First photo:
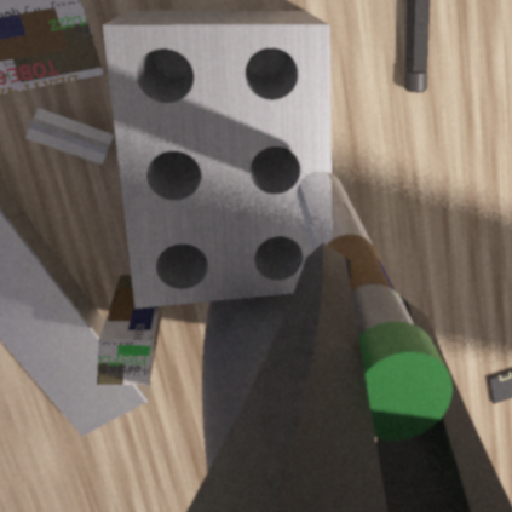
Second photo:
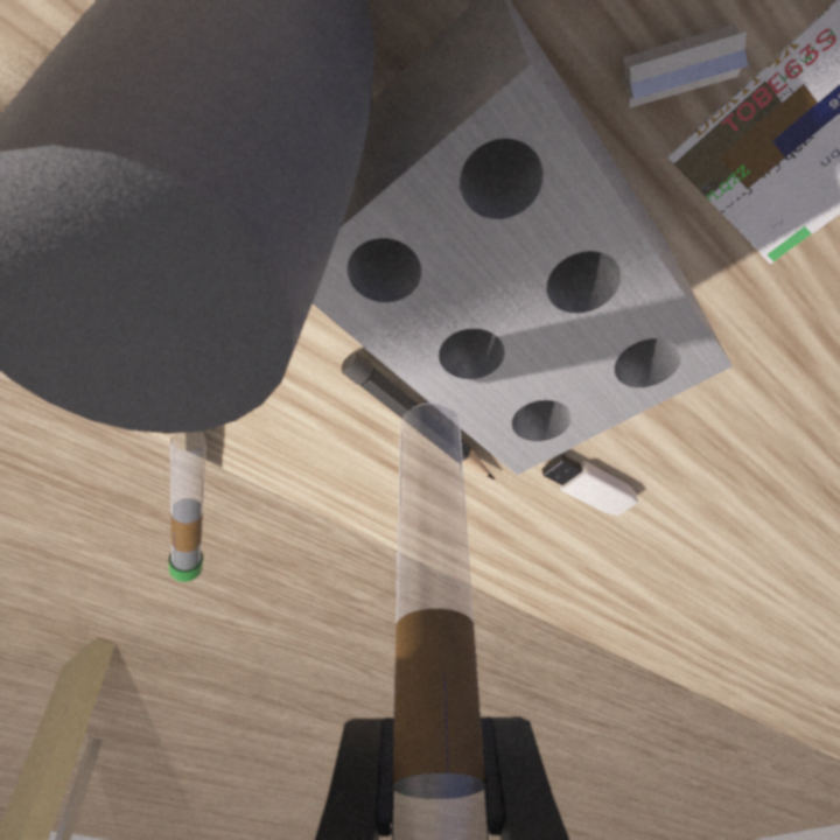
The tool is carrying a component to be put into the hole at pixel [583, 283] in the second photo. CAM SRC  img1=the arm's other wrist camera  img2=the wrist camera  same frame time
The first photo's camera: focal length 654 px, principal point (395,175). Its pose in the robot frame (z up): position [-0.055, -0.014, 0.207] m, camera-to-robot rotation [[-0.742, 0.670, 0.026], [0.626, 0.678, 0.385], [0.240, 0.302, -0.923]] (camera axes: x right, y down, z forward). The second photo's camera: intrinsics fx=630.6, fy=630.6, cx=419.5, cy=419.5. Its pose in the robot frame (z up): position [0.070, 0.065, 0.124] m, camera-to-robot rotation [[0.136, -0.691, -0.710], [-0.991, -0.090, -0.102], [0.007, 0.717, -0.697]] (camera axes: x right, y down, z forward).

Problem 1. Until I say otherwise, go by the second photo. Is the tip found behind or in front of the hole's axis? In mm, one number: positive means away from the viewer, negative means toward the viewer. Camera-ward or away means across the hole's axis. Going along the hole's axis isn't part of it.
18

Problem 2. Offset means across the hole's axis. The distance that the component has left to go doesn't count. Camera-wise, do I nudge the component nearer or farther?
nearer

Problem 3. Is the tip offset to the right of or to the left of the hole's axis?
Left

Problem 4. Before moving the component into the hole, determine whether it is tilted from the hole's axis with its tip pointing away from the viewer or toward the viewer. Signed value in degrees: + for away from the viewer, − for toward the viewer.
0
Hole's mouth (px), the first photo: (174,175)
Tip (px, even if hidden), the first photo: (319,191)
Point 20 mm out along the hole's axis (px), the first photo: (169,198)
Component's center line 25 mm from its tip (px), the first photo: (332,223)
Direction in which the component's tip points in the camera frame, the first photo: [-0.24, -0.30, 0.92]
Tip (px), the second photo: (429,422)
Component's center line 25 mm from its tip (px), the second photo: (432,513)
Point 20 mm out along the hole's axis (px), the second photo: (602,342)
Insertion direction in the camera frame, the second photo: [-0.01, -0.72, 0.70]
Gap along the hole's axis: 16 mm
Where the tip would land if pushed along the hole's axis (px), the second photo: (428,373)
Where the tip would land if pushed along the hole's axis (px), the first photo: (312,174)

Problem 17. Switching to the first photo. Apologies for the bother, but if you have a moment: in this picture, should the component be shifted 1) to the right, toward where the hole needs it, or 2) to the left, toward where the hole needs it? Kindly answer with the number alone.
2

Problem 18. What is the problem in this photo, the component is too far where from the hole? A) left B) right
B
